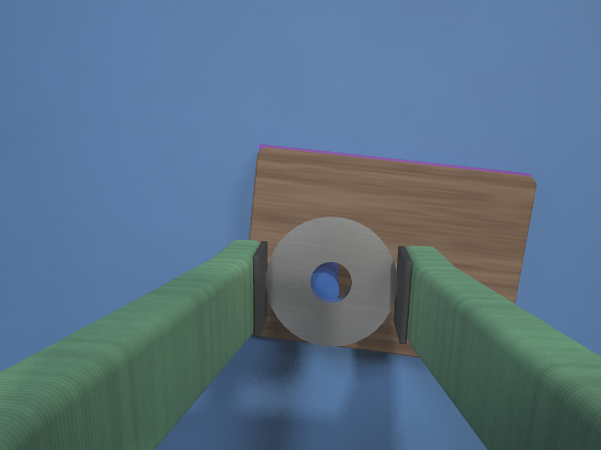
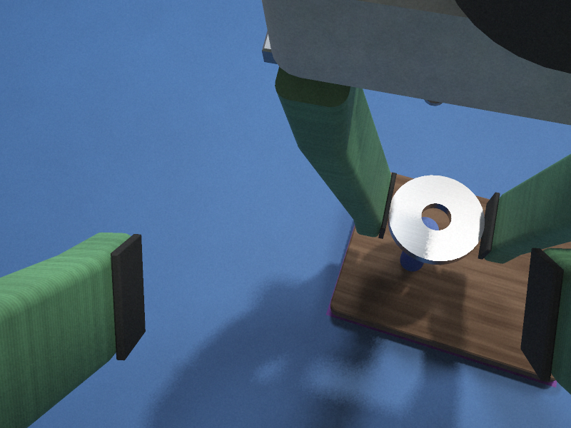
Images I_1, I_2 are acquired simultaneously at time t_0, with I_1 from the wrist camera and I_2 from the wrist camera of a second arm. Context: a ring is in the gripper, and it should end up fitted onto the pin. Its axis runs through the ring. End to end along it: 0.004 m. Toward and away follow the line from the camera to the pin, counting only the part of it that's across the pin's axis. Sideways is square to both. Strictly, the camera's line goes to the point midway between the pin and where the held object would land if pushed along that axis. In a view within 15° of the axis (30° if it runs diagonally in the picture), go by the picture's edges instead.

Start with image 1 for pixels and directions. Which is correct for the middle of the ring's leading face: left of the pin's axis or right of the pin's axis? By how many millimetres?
right, 3 mm

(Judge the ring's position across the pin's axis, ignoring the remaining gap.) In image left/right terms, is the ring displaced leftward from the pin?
No

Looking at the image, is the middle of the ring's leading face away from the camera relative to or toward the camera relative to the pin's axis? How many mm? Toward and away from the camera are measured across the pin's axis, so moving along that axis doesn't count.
toward, 4 mm

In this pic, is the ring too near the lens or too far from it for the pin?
Too near

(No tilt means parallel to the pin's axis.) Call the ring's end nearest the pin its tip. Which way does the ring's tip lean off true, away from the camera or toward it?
Away
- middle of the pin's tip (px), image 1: x=320, y=290
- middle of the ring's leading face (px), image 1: x=331, y=279
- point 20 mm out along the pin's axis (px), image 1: x=318, y=310
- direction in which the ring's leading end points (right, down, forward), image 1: [0.07, -0.07, 0.99]
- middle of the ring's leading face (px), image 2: x=434, y=221
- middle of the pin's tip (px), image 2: x=425, y=229
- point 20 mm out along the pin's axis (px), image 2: x=432, y=211
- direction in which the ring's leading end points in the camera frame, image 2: [0.03, 0.43, 0.90]
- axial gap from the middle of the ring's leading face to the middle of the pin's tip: 1 mm
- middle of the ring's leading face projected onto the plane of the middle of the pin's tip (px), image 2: x=433, y=222
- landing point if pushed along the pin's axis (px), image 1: x=331, y=278
